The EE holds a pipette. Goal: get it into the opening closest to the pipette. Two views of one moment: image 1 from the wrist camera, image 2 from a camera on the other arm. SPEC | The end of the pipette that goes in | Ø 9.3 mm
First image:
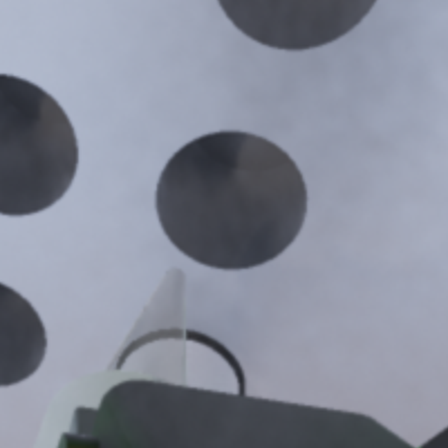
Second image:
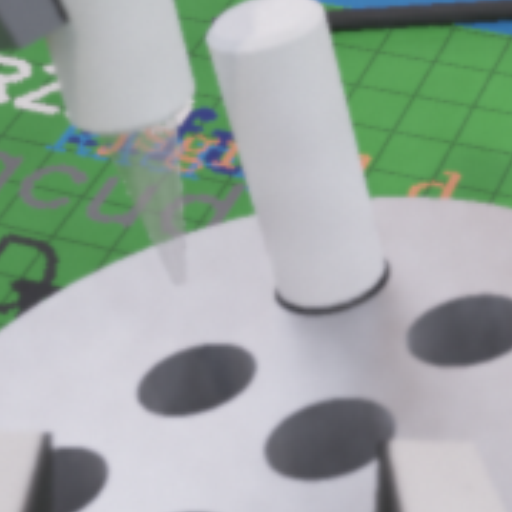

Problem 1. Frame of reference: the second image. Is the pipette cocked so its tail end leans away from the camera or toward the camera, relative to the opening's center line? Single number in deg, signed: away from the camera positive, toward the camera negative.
1
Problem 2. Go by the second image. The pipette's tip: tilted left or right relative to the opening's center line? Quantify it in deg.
2° left
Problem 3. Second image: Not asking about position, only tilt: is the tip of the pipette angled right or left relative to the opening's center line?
left
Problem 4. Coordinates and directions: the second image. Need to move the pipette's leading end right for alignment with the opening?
no
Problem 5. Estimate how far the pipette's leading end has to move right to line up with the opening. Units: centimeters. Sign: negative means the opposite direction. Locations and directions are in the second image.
-0.18
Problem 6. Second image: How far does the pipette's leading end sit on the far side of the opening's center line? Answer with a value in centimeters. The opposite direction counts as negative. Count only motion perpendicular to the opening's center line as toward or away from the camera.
-0.29
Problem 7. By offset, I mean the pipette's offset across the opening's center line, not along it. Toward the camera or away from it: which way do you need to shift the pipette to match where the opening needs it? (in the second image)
Away
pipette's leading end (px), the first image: (175, 276)
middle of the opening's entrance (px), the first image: (230, 203)
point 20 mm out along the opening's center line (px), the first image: (204, 312)
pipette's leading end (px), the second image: (180, 281)
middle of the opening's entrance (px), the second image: (196, 379)
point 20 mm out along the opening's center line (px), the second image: (151, 241)
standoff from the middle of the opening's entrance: 1.54 cm
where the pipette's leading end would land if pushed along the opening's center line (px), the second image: (214, 387)
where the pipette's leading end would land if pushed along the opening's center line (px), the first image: (197, 195)
